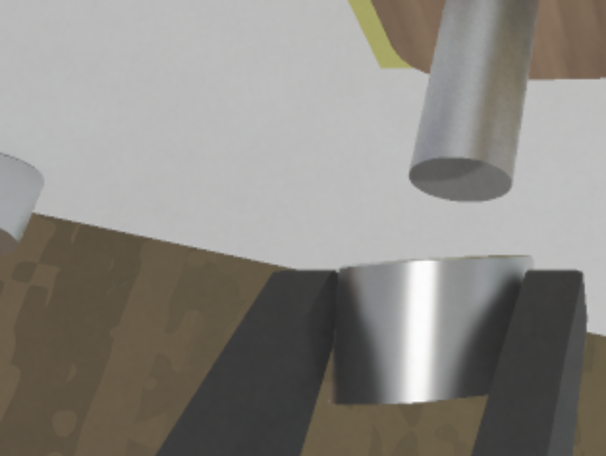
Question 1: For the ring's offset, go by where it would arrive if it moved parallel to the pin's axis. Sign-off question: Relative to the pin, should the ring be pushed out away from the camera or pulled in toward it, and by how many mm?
Out away from the camera, 5 mm
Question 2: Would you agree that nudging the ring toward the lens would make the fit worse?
Yes
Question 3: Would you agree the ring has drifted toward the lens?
Yes
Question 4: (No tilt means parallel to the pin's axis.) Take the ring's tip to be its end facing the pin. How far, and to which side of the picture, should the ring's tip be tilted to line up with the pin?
9° to the right
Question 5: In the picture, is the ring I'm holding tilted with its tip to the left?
Yes
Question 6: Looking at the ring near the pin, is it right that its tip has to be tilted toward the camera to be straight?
No
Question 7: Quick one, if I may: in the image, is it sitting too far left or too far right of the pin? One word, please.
left
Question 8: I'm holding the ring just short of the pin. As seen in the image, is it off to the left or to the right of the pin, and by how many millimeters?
To the left, 1 mm
